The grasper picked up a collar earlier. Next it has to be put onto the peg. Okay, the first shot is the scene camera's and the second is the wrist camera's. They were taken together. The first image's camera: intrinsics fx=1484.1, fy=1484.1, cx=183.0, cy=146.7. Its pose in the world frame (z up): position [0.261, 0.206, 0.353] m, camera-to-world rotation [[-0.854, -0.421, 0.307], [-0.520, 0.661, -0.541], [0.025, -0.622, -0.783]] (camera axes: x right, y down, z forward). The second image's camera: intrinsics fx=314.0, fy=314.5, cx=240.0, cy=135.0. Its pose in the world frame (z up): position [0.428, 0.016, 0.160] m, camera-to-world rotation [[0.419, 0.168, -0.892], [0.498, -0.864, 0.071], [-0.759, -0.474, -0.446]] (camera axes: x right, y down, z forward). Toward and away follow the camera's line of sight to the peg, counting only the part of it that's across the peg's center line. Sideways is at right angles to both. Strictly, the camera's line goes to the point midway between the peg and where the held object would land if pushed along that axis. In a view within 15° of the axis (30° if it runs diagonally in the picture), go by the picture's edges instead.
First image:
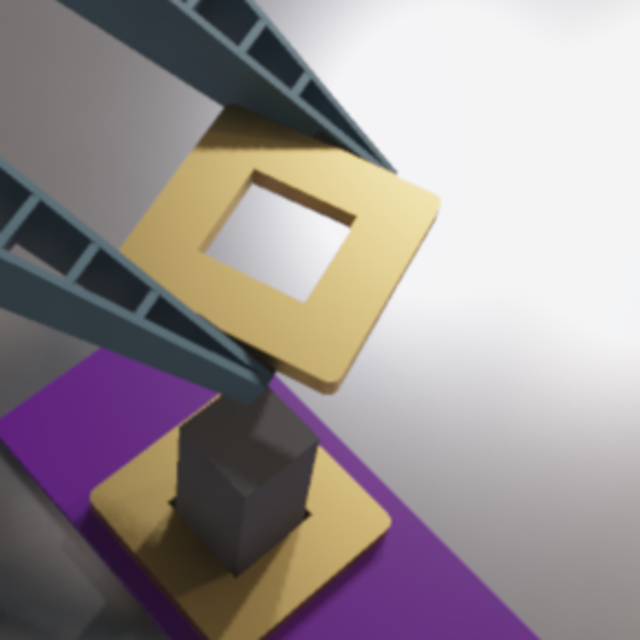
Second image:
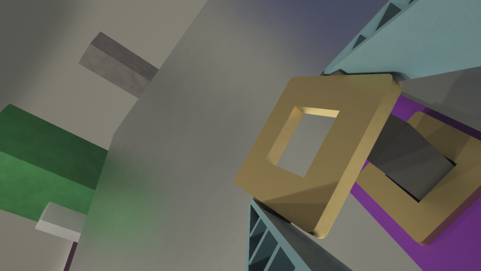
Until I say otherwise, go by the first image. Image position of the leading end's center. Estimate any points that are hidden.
(276, 248)
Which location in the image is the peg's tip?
(249, 432)
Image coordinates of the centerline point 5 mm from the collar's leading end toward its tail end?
(278, 235)
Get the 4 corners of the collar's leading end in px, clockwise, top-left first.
(227, 116), (441, 213), (332, 400), (104, 285)
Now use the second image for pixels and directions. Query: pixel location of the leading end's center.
(309, 145)
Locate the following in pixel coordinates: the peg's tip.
(374, 133)
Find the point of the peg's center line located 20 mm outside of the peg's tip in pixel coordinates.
(348, 111)
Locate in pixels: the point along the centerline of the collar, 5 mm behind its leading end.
(300, 139)
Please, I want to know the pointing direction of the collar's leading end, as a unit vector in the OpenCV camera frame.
[0.76, 0.48, 0.45]
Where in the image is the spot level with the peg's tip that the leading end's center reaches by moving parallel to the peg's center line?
(365, 184)
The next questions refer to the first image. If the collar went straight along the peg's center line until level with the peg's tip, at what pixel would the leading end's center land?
(264, 336)
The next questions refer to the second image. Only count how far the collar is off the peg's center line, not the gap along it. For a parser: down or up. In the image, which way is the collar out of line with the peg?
down
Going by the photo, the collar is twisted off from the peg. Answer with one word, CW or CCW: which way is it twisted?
CCW
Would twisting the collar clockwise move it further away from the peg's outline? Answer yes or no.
No
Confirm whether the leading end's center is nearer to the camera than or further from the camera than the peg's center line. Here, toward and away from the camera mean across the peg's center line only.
Nearer
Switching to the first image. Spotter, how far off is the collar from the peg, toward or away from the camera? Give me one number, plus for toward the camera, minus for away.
-25.8 mm
